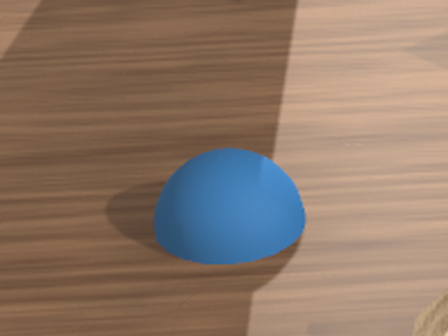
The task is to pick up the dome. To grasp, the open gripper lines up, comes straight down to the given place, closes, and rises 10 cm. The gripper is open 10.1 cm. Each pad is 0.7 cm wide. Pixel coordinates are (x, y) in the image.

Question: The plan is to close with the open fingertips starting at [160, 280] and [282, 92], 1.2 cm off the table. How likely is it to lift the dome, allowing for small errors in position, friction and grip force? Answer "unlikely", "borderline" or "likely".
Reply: borderline
